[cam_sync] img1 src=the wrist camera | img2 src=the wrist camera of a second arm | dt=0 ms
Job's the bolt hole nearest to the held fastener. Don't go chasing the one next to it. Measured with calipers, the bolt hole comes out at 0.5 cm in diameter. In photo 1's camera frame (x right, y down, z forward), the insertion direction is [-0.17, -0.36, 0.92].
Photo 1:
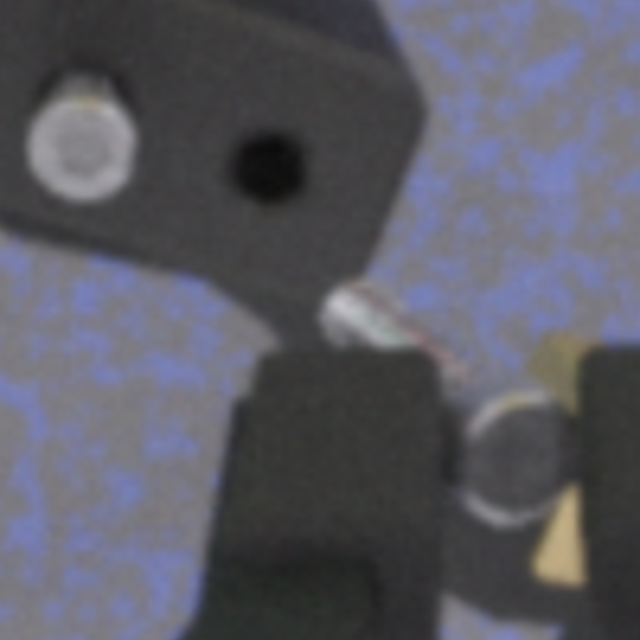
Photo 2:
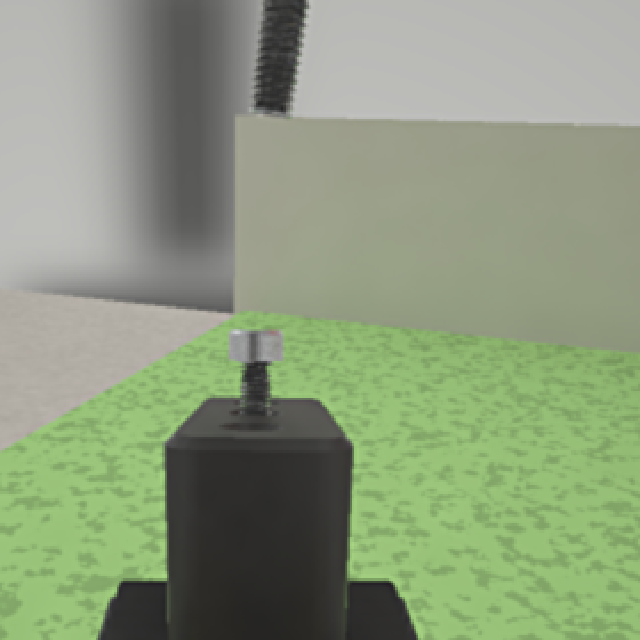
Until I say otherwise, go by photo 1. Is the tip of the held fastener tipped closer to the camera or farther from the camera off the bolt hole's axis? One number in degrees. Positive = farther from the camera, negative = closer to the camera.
0
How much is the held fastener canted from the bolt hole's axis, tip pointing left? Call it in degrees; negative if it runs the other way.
14
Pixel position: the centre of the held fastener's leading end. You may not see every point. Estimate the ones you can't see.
[357, 315]
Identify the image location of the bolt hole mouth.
[271, 173]
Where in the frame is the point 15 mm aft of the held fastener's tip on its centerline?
[459, 404]
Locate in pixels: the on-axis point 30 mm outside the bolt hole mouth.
[308, 344]
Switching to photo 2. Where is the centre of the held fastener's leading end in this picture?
[270, 116]
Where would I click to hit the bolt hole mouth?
[252, 426]
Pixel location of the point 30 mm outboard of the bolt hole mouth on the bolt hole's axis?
[256, 82]
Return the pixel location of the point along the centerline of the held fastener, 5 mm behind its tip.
[280, 46]
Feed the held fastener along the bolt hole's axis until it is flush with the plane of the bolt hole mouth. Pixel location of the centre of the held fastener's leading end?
[265, 430]
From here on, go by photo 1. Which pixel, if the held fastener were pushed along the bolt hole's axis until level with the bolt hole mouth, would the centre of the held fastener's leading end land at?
[315, 169]
